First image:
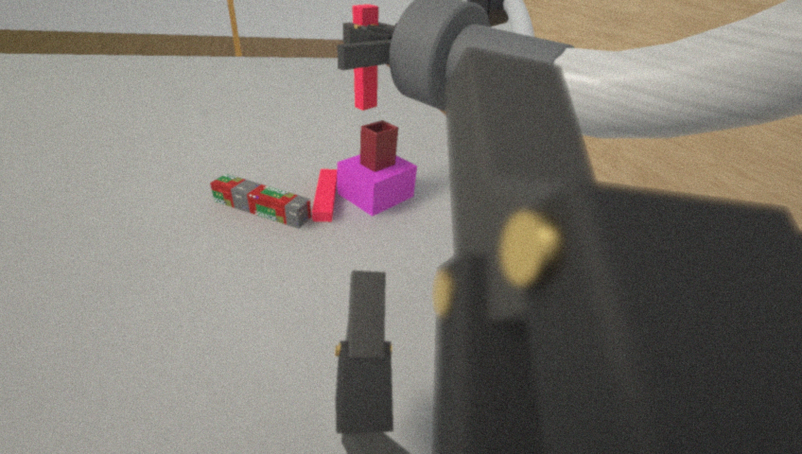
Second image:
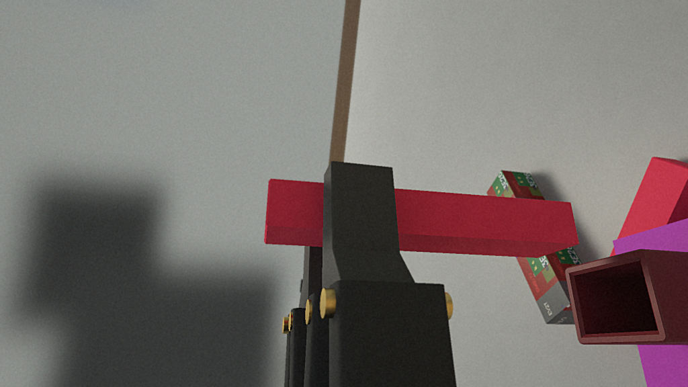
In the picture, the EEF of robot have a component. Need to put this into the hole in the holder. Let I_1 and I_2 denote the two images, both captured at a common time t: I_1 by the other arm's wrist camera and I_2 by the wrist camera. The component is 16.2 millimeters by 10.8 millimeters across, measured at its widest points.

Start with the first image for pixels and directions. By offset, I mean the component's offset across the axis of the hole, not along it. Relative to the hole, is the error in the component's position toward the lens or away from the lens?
Away from the lens
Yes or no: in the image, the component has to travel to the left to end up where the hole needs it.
No
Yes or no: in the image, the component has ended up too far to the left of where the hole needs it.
Yes
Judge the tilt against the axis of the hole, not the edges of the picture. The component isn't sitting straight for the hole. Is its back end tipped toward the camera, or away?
Toward
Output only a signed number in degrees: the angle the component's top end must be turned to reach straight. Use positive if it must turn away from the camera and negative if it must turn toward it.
2
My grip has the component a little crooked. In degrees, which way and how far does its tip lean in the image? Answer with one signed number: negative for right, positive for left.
-2°
